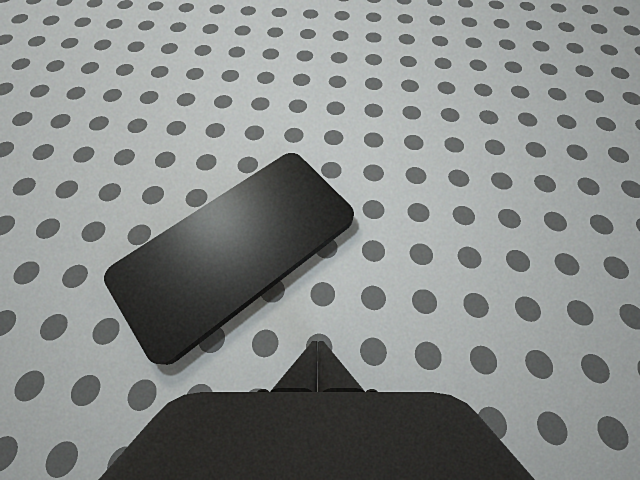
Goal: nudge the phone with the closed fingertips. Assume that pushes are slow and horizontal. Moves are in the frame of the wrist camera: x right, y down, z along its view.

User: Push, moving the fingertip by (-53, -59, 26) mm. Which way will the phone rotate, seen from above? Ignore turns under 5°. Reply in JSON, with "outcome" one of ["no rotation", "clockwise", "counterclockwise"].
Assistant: {"outcome": "no rotation"}

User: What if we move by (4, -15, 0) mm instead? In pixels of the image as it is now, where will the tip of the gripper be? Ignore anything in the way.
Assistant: (325, 323)

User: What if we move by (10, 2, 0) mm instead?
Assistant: (335, 353)

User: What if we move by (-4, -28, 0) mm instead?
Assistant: (309, 299)

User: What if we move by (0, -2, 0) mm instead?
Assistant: (317, 348)
